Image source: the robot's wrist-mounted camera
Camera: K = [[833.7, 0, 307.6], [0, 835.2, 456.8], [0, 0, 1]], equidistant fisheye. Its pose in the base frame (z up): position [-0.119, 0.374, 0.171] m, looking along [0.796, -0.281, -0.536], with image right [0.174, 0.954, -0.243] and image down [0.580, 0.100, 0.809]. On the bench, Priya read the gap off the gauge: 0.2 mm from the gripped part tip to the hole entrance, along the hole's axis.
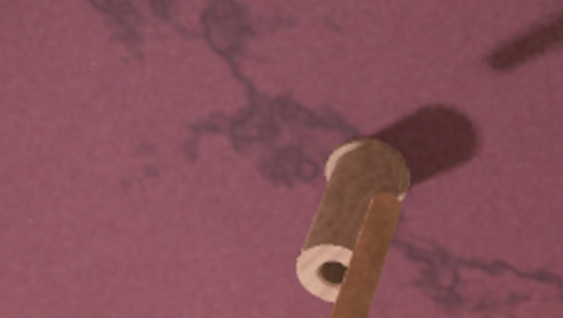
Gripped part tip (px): (386, 204)
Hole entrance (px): (334, 274)
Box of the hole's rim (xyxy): [319, 263, 350, 286]
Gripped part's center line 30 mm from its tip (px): (352, 308)
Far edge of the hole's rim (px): (331, 285)
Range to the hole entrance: 18.7 cm
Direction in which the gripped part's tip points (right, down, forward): [0.26, -0.81, 0.53]
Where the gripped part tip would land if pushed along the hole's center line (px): (386, 204)
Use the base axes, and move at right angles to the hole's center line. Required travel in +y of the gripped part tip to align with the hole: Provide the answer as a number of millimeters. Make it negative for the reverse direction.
-14.1
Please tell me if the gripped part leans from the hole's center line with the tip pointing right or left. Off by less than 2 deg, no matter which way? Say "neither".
neither
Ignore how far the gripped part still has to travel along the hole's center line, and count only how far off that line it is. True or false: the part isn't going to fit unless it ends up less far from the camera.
False
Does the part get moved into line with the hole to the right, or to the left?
left
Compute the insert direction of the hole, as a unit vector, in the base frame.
[0.00, 0.00, -1.00]
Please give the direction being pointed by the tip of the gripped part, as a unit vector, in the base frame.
[0.00, 0.02, -1.00]
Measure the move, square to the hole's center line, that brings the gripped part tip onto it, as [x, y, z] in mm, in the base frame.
[20.3, -14.1, 0.0]
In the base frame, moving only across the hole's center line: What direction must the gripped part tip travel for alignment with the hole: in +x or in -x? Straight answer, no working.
+x
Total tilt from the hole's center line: 1 deg
